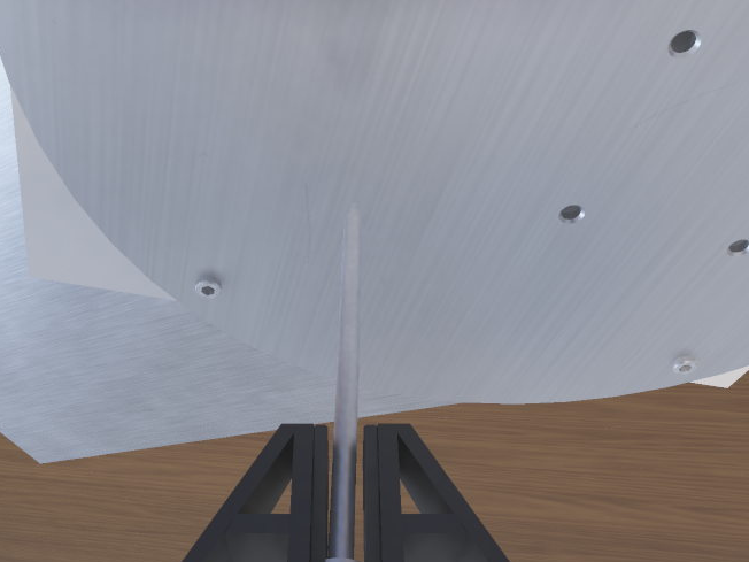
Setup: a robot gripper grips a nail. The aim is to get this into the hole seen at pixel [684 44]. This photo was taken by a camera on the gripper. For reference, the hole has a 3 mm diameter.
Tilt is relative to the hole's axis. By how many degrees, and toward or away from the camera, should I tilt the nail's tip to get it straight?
2 degrees, toward the camera.
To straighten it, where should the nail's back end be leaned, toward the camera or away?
It should be leaned away from the camera.
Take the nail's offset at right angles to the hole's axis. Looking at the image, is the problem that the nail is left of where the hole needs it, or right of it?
It's left of it.
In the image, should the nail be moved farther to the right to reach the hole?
Yes
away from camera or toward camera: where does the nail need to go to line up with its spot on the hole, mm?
toward camera, 1 mm
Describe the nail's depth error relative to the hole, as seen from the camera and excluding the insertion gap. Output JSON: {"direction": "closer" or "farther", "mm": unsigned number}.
{"direction": "farther", "mm": 1}
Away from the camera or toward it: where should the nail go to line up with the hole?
Toward it
